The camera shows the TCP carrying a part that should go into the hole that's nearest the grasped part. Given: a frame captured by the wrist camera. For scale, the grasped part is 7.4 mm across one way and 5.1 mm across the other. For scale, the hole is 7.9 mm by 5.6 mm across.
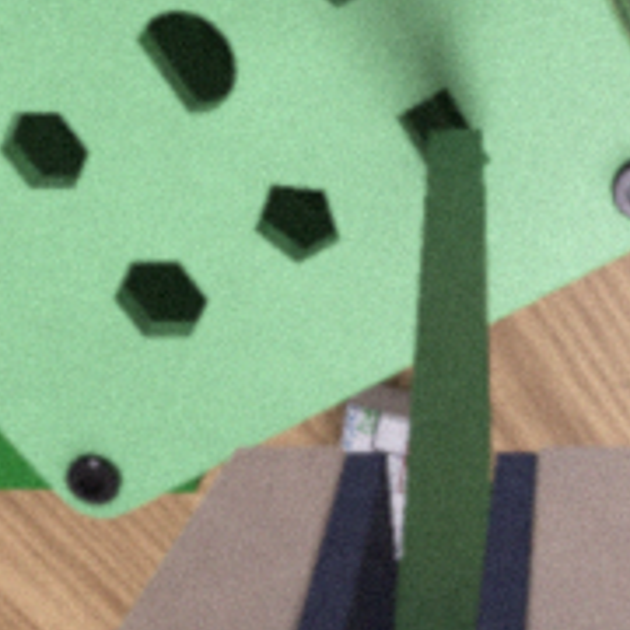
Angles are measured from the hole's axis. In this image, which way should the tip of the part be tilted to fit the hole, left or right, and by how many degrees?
Right, 4 degrees
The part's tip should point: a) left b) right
b
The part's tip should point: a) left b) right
b
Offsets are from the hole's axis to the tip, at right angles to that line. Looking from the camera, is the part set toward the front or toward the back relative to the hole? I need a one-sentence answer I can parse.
It is set toward the back.
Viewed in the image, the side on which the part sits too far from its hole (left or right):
Right
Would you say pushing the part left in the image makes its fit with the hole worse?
No
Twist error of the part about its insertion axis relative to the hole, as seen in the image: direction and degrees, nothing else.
clockwise 29°
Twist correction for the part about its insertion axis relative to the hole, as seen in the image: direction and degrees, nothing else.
counterclockwise 29°
